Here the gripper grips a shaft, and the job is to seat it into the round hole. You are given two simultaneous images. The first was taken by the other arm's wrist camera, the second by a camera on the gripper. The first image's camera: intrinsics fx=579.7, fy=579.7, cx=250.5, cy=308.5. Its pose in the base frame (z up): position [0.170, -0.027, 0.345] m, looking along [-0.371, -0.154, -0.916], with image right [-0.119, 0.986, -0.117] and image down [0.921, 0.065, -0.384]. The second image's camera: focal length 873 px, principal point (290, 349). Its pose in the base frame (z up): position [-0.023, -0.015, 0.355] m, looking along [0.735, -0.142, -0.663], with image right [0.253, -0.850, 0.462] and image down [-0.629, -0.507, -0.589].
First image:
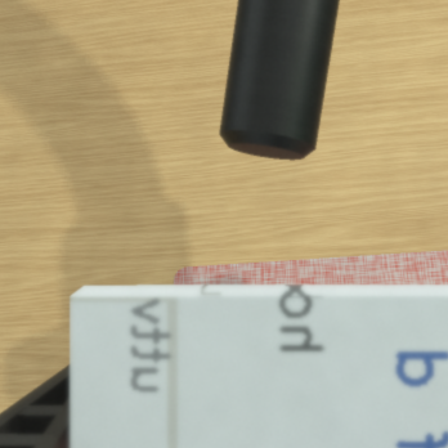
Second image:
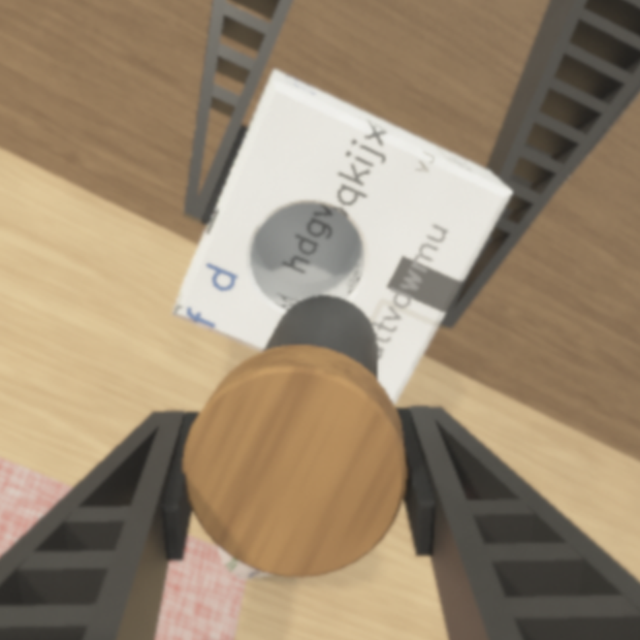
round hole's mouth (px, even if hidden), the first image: (296, 290)
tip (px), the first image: (265, 152)
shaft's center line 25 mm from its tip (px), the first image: (285, 21)
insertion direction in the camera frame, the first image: [0.00, 1.00, 0.01]
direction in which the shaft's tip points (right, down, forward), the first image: [-0.15, 0.98, 0.12]
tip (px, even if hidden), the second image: (325, 344)
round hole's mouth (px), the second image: (307, 260)
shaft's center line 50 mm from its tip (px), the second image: (304, 429)
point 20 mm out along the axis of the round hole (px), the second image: (309, 290)
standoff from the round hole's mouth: 27.7 mm
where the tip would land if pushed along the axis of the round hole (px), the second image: (320, 295)
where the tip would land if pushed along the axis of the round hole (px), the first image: (265, 291)
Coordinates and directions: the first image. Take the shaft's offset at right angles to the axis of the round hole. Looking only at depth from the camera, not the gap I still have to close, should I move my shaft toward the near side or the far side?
Toward the near side.
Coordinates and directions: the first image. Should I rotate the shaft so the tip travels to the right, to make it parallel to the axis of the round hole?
yes
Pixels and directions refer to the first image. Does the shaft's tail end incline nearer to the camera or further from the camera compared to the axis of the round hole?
nearer
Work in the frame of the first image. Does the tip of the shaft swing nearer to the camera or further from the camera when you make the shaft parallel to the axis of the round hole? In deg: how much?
nearer, 6°
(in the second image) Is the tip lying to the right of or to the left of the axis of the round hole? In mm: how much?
right, 2.0 mm
